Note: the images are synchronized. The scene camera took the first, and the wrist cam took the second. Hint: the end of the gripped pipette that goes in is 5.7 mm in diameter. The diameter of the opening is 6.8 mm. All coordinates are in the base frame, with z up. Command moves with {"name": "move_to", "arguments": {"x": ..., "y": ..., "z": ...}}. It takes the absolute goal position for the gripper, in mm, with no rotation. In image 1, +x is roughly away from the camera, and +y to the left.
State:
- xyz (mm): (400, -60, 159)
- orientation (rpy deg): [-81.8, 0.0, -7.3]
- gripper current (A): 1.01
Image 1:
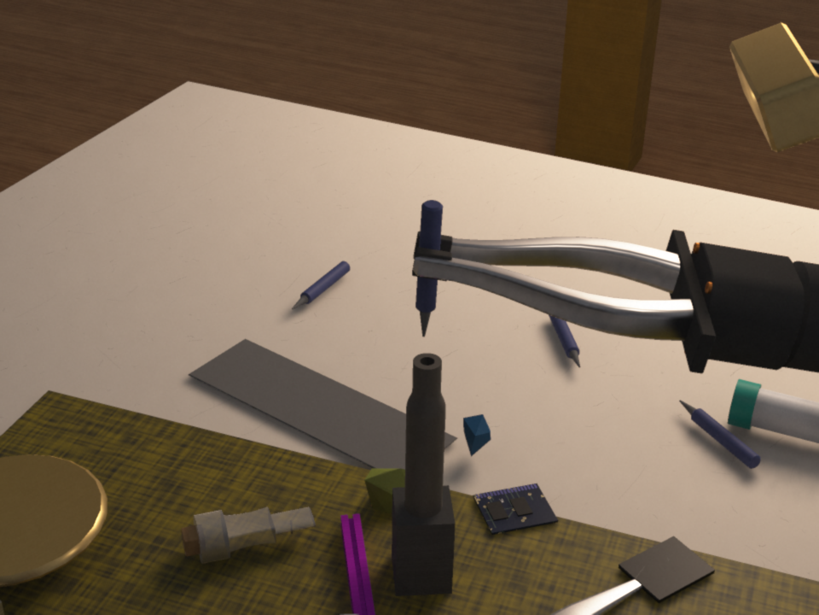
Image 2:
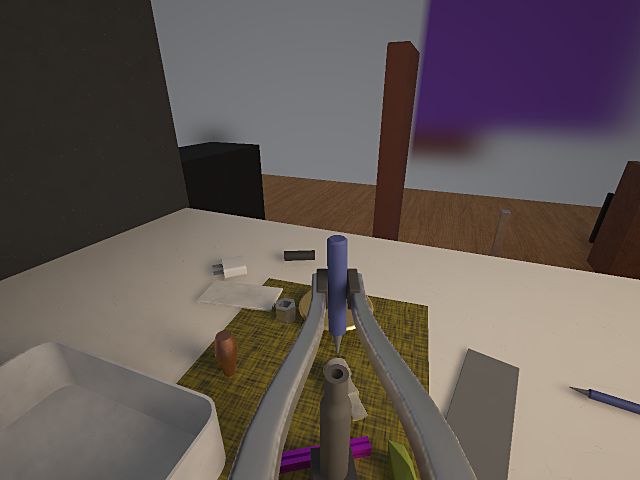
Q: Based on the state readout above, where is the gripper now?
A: (400, -60, 159)
